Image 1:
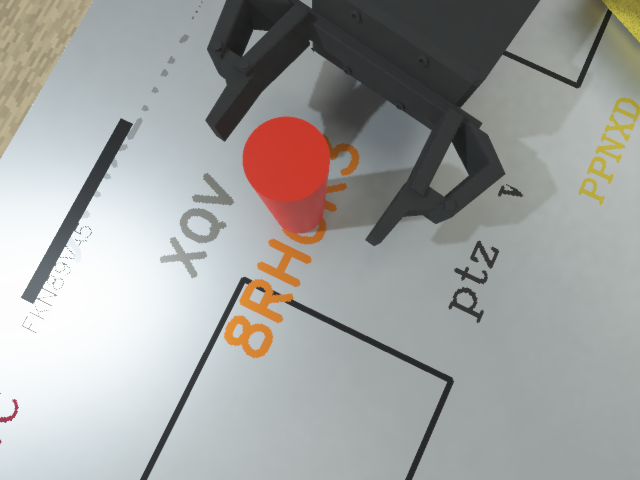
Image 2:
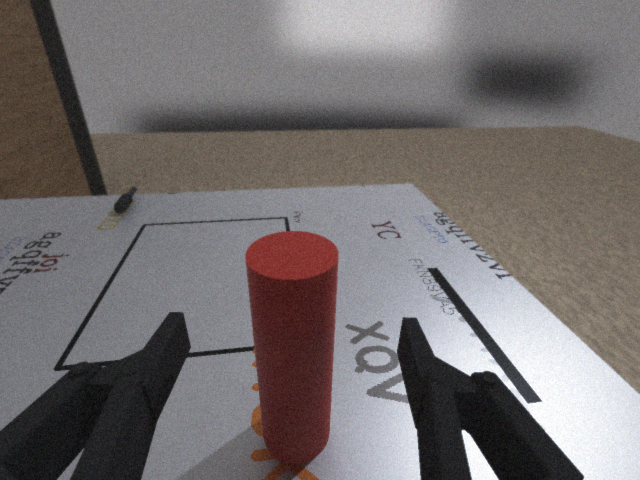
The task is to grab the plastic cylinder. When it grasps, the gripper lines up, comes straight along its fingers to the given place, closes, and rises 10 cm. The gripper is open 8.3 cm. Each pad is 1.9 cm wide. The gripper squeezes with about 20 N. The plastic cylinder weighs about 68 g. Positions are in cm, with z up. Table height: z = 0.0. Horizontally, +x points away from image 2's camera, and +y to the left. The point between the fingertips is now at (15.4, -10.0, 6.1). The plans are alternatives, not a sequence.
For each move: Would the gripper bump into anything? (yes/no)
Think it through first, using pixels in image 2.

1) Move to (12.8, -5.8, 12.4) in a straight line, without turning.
Path of the gripper's tip: (293, 333) to (106, 213)
Height above the table: 6.1 cm to 12.4 cm
Nothing is in the way.
Answer: no

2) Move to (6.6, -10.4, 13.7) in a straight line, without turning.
Path of the gripper's tip: (293, 333) to (246, 418)
Height above the table: 6.1 cm to 13.7 cm
Nothing is in the way.
Answer: no
